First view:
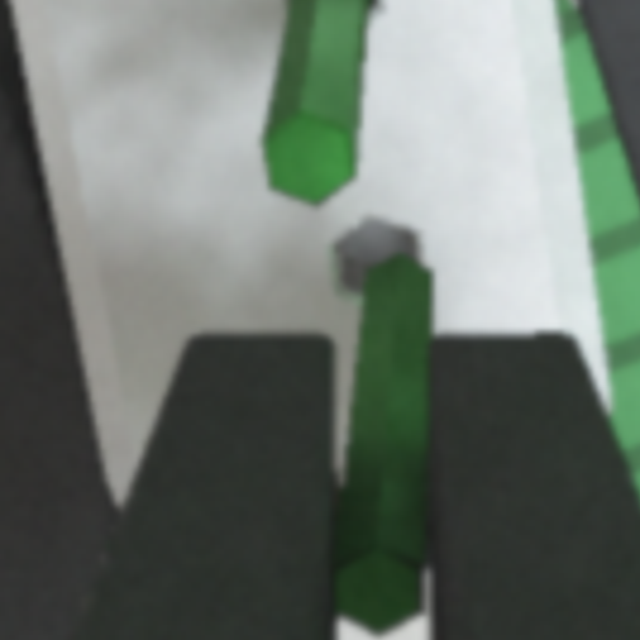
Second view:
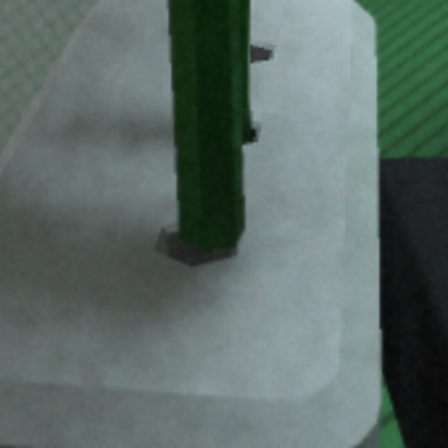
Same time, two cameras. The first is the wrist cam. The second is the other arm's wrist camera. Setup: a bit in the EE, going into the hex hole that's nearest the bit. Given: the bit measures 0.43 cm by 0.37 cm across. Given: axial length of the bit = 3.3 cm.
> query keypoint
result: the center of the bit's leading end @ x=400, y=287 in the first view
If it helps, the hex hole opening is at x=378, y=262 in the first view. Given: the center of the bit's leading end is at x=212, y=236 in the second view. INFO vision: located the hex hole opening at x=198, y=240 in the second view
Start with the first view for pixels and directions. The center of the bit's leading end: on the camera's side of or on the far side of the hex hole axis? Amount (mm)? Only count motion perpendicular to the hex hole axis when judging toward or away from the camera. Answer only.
far side, 1.0 mm
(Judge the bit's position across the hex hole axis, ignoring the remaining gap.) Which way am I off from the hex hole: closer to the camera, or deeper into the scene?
Deeper into the scene.
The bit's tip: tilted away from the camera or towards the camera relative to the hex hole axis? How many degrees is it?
away, 1°
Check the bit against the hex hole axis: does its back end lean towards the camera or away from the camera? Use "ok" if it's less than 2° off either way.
ok
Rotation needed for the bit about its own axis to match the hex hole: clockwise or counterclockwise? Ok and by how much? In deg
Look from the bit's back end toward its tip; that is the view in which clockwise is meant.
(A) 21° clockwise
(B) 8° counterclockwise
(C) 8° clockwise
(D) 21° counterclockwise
B
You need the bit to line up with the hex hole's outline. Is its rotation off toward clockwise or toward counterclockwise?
It's off toward clockwise.
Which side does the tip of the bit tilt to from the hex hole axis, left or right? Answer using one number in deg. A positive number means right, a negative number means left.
1
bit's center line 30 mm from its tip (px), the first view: x=380, y=558
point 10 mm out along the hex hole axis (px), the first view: x=375, y=336
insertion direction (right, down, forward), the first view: [0.02, -0.22, 0.97]
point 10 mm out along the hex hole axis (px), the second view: x=195, y=98
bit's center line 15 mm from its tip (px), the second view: x=203, y=12
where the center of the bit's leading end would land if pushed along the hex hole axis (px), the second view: x=212, y=251
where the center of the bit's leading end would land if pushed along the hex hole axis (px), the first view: x=400, y=280
